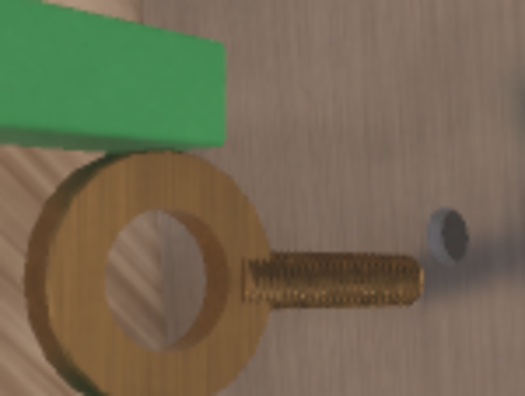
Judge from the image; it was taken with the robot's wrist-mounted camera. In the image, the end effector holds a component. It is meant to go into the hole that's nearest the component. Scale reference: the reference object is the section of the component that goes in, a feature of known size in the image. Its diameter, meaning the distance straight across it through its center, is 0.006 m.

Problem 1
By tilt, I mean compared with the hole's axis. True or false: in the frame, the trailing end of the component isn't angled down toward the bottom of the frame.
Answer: True

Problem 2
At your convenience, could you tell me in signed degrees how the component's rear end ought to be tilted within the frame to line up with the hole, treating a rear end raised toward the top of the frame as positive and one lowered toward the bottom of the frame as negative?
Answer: -5°

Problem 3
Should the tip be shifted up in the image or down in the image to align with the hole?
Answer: Up

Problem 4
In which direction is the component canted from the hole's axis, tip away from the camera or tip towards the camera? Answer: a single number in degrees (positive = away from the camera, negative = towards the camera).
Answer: 1

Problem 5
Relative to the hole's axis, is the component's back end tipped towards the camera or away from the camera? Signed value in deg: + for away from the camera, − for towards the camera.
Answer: -1

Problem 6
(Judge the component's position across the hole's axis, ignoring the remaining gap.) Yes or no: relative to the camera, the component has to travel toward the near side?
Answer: Yes

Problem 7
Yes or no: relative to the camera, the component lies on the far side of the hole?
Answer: Yes
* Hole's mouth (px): [447, 236]
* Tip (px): [406, 280]
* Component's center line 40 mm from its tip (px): [75, 280]
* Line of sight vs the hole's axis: 45 deg
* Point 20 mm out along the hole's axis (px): [299, 249]
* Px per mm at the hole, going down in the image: 9.3
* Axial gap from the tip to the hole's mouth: 0 mm
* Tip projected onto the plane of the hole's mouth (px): [408, 280]
